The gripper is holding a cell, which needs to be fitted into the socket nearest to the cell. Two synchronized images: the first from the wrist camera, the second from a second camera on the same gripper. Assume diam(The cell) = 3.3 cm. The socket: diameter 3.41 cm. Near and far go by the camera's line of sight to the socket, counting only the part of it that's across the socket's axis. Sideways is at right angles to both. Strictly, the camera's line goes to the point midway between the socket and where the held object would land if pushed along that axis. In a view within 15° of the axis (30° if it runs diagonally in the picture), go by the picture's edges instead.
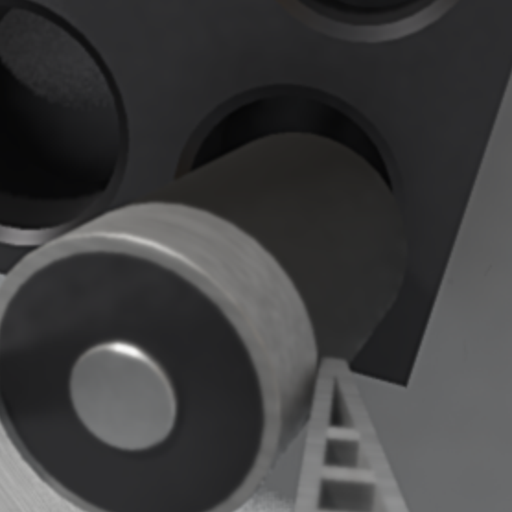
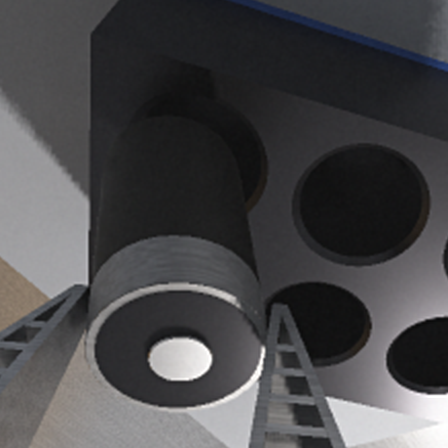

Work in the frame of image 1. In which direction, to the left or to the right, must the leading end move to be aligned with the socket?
left
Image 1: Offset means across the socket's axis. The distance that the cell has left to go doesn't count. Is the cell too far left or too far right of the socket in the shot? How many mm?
Right, 3.8 mm
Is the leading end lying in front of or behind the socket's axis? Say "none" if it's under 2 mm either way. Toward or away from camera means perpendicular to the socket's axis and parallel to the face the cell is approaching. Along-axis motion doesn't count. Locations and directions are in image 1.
none
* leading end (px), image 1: (302, 245)
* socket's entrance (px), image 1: (289, 208)
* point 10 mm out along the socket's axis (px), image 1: (283, 224)
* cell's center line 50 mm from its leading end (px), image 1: (169, 358)
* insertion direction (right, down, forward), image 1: [0.03, -0.50, 0.87]
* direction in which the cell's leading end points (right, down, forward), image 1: [0.24, -0.47, 0.85]
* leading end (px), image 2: (173, 181)
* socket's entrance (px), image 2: (196, 164)
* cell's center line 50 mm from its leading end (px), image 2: (178, 315)
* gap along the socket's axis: 13.2 mm
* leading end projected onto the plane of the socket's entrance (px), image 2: (183, 156)
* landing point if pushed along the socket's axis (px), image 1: (308, 223)
